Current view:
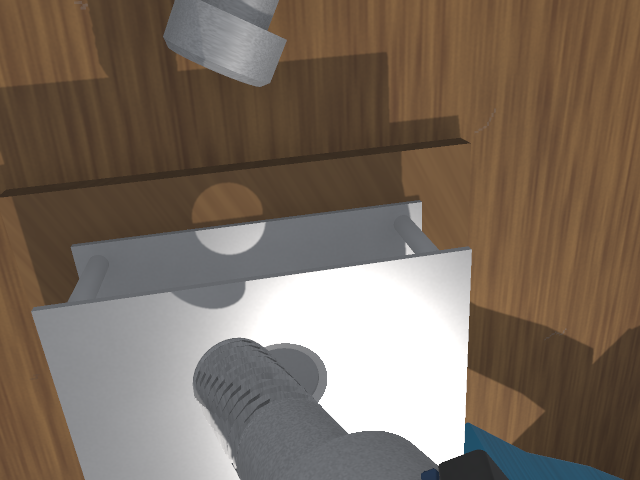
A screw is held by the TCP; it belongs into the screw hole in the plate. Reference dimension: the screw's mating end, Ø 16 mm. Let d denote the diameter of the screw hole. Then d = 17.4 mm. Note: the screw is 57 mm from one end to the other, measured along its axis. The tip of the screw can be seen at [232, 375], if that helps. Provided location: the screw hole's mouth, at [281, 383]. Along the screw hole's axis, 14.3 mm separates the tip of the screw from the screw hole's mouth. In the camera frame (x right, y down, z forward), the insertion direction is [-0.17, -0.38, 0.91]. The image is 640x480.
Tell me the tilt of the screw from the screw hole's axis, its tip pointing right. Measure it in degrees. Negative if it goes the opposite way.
-17
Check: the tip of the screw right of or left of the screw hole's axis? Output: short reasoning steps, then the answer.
Tip at [232, 375], screw hole at [281, 383]
Gap along the axis ≈ 14.3 mm
Pushed straight in, it lands at [231, 335]
Its miss has a component of 44.8 px left
Scale that way ≈ 4.62 px/mm
Offset = 44.8 / 4.62 = 9.7 mm
So: Left
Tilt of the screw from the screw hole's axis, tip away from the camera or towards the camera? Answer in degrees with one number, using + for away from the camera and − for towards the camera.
10
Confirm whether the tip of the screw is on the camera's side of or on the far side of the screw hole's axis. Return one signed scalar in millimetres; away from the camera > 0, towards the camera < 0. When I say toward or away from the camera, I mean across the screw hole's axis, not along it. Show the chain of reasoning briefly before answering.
Tip at [232, 375], screw hole at [281, 383]
Gap along the axis ≈ 14.3 mm
Pushed straight in, it lands at [231, 335]
Its miss has a component of 54.2 px towards the camera
Scale that way ≈ 3.84 px/mm
Offset = 54.2 / 3.84 = 14.1 mm
So: -14.1
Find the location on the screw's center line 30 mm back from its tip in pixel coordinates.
[294, 458]
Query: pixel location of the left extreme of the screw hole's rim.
[242, 388]
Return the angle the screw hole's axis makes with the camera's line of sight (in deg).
37°
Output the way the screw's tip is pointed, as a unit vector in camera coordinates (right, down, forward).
[-0.43, -0.18, 0.88]
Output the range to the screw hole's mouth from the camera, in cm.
12.9 cm
